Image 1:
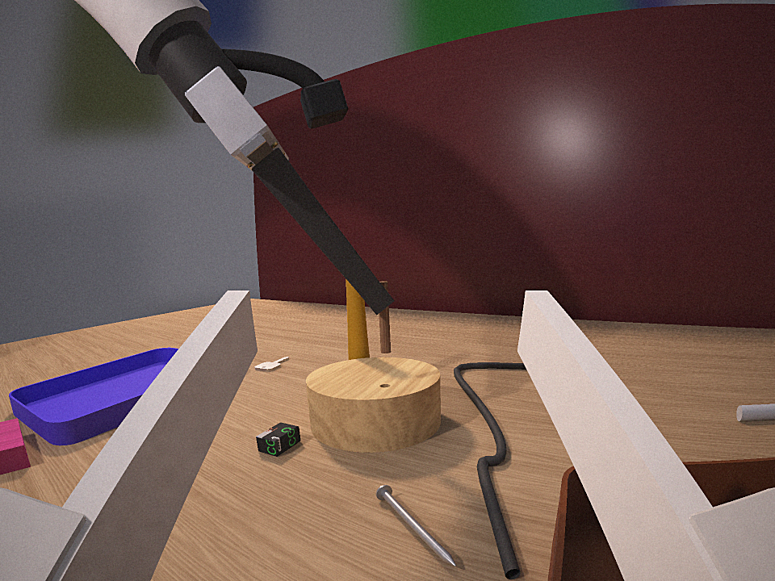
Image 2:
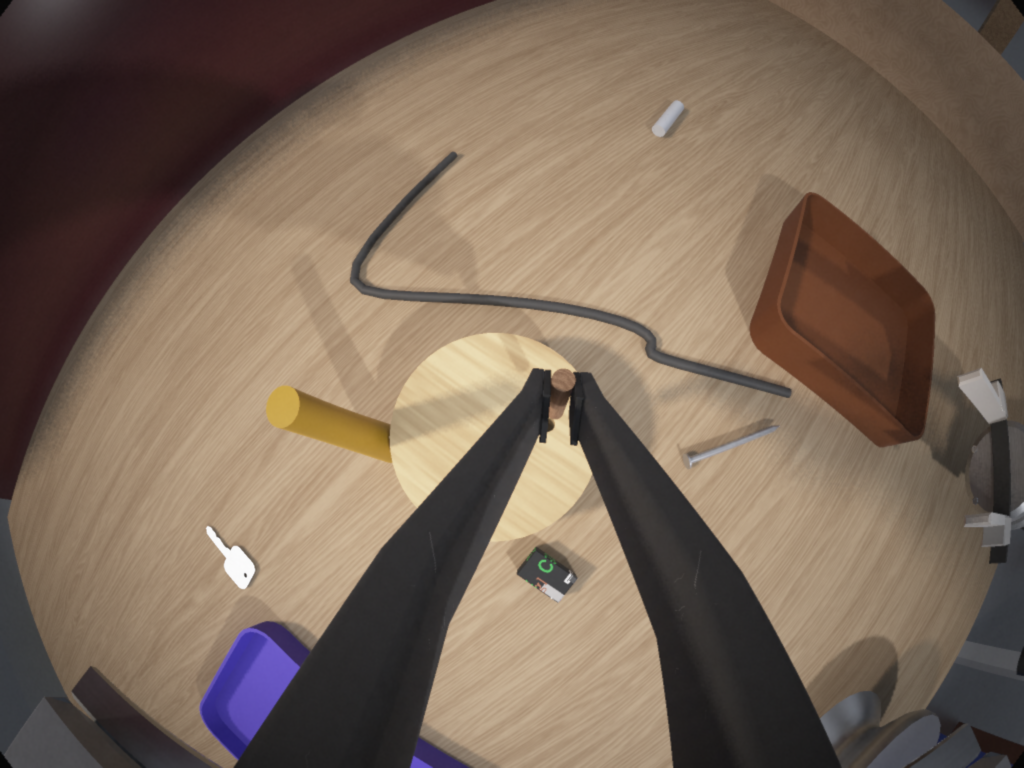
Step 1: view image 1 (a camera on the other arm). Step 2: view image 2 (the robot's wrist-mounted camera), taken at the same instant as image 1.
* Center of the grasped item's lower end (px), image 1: (385, 352)
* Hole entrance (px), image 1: (385, 385)
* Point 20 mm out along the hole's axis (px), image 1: (383, 358)
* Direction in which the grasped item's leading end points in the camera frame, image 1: [0.05, 0.99, 0.12]
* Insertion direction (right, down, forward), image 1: [0.05, 0.99, 0.12]
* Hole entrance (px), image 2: (547, 424)
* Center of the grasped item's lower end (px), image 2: (555, 411)
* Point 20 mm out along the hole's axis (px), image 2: (548, 416)
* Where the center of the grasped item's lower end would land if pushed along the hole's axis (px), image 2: (552, 421)
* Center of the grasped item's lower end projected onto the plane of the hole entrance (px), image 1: (387, 386)
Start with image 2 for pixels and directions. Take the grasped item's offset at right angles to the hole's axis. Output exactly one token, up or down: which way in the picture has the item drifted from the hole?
up
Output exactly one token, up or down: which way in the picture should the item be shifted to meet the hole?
down
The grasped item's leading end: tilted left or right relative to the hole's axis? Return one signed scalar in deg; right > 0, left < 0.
0
